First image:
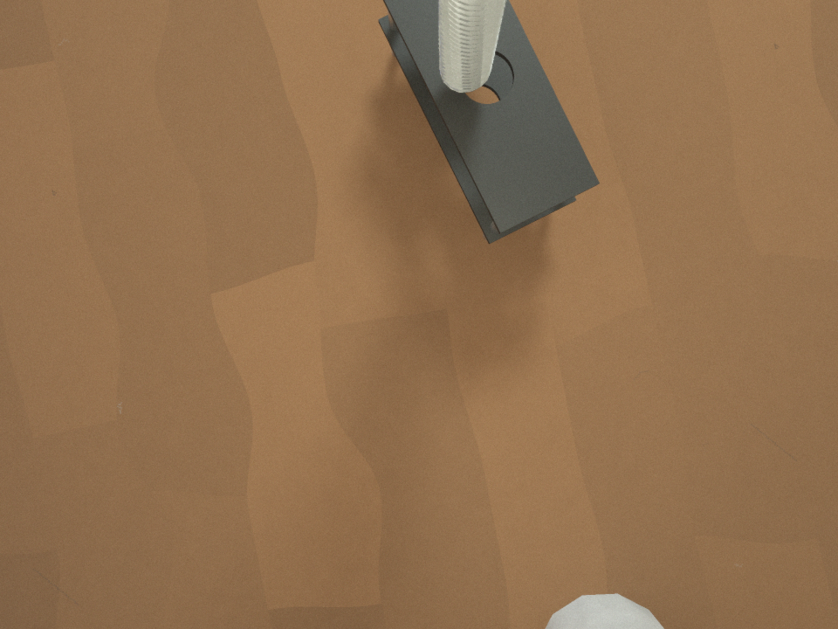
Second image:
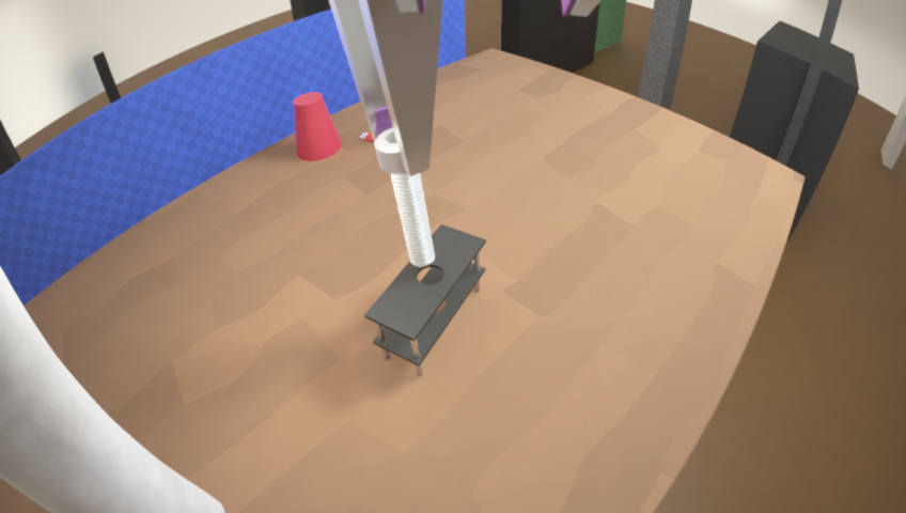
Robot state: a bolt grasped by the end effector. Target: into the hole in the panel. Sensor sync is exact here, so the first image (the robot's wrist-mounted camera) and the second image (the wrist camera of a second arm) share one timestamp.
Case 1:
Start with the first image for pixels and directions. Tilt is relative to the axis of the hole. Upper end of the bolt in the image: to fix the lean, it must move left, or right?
right

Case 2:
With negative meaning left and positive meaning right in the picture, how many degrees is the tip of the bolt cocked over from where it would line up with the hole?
2°

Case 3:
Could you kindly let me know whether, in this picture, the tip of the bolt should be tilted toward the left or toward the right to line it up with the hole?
The tip should be tilted toward the left.

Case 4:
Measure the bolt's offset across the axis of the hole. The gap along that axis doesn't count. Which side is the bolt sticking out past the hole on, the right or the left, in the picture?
left

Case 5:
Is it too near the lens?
Yes

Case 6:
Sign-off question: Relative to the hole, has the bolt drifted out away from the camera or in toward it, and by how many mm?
In toward the camera, 2.7 mm

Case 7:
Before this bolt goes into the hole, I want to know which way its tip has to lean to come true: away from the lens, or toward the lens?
Toward the lens

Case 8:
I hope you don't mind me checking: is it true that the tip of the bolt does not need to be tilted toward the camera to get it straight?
No

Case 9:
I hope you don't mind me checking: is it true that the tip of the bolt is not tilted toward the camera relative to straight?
Yes
